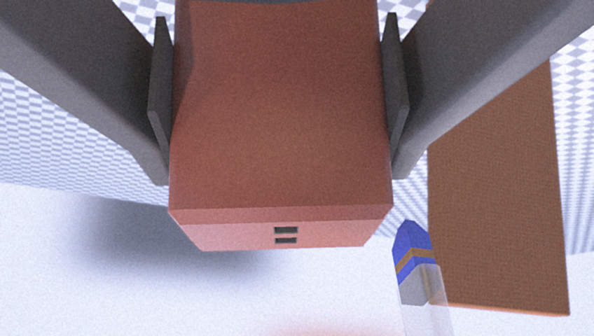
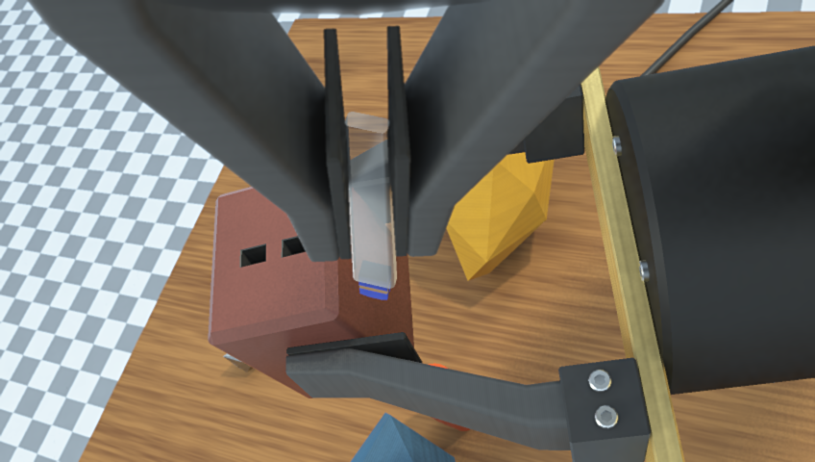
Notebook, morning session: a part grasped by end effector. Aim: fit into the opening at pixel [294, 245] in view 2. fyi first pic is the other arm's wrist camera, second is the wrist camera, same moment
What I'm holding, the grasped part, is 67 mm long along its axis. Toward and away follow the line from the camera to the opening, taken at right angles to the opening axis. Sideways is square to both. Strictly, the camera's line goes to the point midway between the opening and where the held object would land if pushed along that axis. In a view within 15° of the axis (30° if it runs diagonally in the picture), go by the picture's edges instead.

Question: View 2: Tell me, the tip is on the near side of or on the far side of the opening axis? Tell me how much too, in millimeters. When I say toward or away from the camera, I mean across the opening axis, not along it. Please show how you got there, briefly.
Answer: View 2: tip at (376, 294), opening at (294, 245)
View 1: tip at (405, 224), opening at (285, 230)
Let g be the gap along the axis, d the offset away from view 2's camera, and s the offset downward in view 2
s ≈ -3.8 mm
In view 2 it looks -20.5 mm out along the axis: 0.62 g + 0.78 d + 0.01 s = -20.5
In view 1 it looks -0.4 mm out along the axis: 0.98 g + 0.13 d + 0.15 s = -0.4
Solving: g = 4.1 mm, d = -29.5 mm
=> 29.5 mm to the near side
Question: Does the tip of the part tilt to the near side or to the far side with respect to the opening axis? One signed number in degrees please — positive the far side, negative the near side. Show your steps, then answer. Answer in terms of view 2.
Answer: Tip at (376, 294)
50 mm back along its center line: (370, 179)
If it were straight, that would be at (260, 189)
The difference has a component of 60.8 px to the near side
At about 4.6 px/mm, that's 60.8 / 4.6 = 13.2 mm
Its rear end leans asin(13.2 / 50) = 15° that way, so its tip points to the far side
=> 15
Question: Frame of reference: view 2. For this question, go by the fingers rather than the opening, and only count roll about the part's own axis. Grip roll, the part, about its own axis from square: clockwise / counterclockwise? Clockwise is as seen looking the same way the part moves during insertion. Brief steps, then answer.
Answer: Across its tip, its midline runs from (370, 293) to (381, 296)
Square in the fingers, that would run from (369, 295) to (382, 294)
So it's rolled about 17° clockwise
=> clockwise
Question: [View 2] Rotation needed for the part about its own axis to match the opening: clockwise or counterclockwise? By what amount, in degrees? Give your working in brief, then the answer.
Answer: Across its tip, its midline runs from (370, 293) to (381, 296)
Matched to the opening, that would run from (369, 295) to (382, 294)
So it's rolled about 17° clockwise
=> 17° counterclockwise
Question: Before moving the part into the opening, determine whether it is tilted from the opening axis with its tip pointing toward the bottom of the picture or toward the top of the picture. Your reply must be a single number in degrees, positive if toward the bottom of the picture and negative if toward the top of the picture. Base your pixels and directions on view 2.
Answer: 15
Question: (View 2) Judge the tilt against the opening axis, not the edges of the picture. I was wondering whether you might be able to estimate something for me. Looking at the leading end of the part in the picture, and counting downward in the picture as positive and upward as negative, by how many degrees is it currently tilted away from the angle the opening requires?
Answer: +15°
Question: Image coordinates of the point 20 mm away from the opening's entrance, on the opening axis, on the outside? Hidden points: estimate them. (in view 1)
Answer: (288, 334)
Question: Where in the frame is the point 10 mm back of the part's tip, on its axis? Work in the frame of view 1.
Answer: (417, 279)
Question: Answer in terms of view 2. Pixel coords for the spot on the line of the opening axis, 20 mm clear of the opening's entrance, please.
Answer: (252, 208)
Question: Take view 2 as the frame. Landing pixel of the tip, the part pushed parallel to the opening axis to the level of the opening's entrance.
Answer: (382, 301)
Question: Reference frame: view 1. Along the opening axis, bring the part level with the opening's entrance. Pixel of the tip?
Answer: (403, 200)
